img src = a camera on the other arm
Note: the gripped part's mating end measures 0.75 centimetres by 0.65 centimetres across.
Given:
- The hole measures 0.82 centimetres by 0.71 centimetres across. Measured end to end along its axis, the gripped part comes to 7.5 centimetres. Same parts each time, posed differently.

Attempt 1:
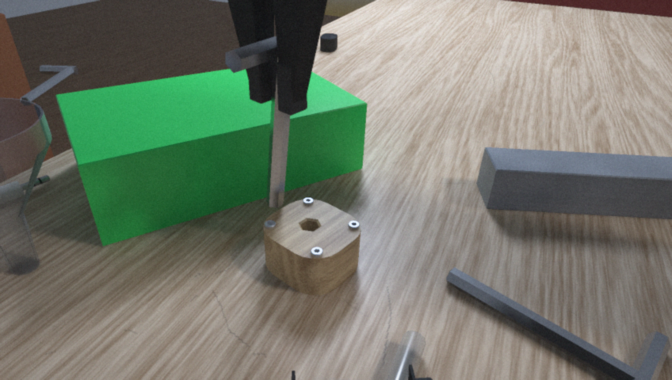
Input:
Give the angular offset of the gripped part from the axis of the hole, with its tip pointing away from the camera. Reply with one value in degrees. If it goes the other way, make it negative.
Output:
5

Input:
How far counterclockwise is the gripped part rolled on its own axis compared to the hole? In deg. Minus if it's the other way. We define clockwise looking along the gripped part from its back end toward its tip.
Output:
6

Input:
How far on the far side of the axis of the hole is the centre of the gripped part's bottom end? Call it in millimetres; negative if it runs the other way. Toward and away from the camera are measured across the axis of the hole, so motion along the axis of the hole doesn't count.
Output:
15.4
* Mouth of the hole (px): (309, 224)
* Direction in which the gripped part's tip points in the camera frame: [-0.13, 0.79, 0.60]
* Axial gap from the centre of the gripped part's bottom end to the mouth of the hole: 0.5 mm

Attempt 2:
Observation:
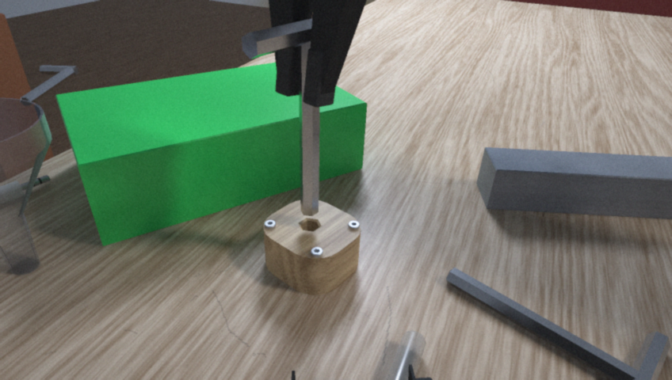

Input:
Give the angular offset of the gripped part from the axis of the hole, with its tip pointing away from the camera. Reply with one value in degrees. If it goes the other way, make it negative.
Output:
0

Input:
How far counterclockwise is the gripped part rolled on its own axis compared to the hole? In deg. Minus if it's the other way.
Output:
0

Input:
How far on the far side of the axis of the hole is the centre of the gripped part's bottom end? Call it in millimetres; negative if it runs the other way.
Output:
0.1
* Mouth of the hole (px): (309, 224)
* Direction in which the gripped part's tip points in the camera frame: [-0.03, 0.84, 0.54]
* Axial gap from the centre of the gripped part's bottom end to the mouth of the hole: 6.4 mm

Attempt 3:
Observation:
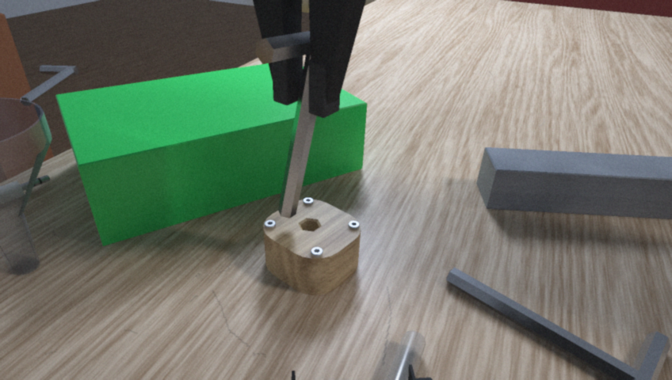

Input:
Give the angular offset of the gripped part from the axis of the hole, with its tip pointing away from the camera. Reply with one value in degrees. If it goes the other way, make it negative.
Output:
4

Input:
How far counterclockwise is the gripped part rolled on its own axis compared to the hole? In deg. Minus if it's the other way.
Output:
3
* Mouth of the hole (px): (309, 224)
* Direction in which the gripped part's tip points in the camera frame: [-0.21, 0.79, 0.57]
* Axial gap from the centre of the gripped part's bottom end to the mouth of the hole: 5.9 mm

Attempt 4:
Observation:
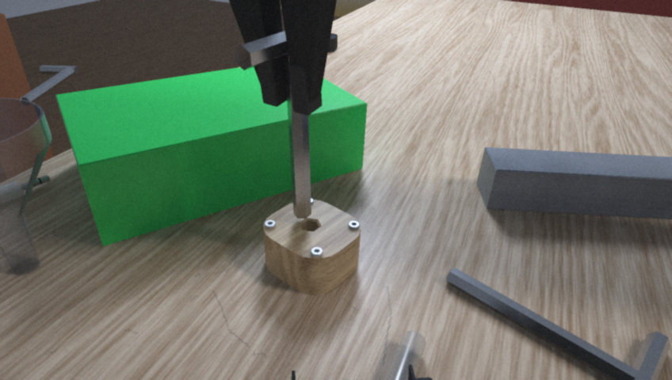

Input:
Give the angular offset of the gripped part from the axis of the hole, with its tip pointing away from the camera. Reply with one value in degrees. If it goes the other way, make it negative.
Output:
0

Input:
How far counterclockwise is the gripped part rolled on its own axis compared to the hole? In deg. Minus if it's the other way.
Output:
7

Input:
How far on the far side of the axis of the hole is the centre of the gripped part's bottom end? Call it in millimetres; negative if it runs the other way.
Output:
3.1
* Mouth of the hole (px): (309, 224)
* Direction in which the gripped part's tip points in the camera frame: [0.00, 0.84, 0.54]
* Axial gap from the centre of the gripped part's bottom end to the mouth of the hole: 2.8 mm

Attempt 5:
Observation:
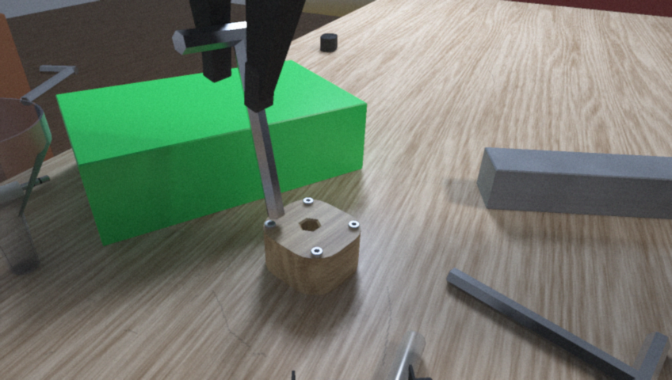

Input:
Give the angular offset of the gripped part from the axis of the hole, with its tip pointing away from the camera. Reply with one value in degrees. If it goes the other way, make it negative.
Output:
-13

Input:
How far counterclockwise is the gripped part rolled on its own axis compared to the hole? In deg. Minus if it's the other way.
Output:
0

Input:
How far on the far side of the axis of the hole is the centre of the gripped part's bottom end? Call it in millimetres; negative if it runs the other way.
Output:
1.7
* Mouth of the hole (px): (309, 224)
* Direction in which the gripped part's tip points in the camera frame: [0.13, 0.93, 0.35]
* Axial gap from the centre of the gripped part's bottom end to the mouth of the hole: 3.6 mm

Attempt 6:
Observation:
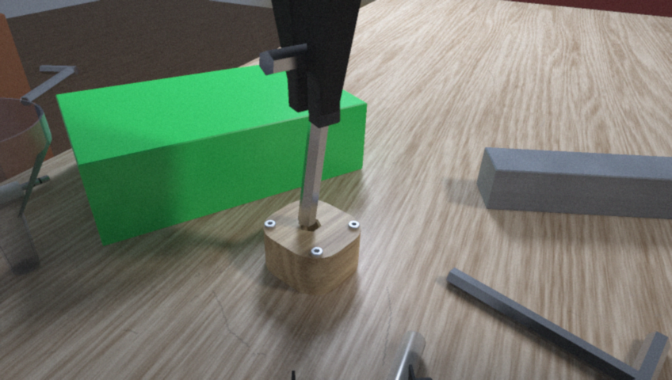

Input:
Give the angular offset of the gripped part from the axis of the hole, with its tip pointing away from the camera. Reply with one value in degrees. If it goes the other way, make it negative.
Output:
3

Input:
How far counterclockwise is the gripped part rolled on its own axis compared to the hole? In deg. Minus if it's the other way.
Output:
-4

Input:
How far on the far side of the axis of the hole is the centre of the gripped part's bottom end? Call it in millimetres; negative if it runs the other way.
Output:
-0.1
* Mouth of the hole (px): (309, 224)
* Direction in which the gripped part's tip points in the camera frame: [-0.13, 0.81, 0.57]
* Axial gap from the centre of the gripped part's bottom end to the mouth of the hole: 1.5 mm

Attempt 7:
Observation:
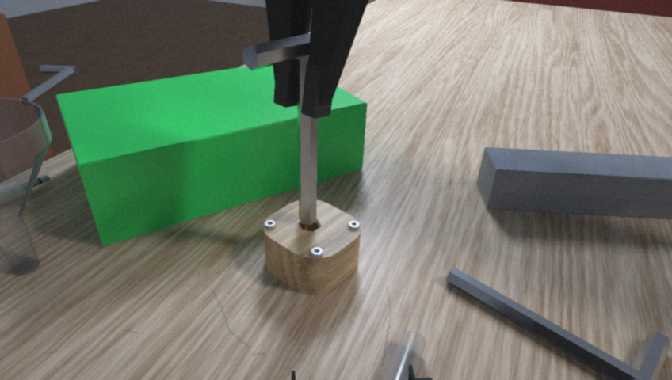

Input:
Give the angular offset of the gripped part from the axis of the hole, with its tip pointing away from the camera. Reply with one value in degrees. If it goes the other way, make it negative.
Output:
-2

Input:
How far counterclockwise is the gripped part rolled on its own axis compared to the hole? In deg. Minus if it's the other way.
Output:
0

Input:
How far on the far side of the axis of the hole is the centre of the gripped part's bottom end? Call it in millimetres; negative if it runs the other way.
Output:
1.6
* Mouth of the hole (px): (309, 224)
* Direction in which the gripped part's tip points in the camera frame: [-0.03, 0.86, 0.51]
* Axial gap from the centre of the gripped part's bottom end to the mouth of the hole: 0.8 mm

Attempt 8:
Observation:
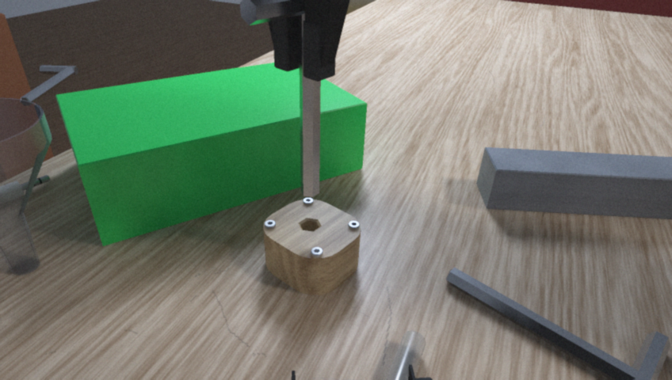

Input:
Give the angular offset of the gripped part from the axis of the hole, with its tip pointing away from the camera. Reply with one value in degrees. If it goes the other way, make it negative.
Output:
0

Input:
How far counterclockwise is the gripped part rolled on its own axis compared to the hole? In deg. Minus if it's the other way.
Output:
0

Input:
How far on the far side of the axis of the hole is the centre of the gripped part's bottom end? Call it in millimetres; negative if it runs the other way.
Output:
0.0
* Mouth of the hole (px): (309, 224)
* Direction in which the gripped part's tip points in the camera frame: [-0.03, 0.84, 0.54]
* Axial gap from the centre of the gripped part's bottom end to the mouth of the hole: 15.7 mm
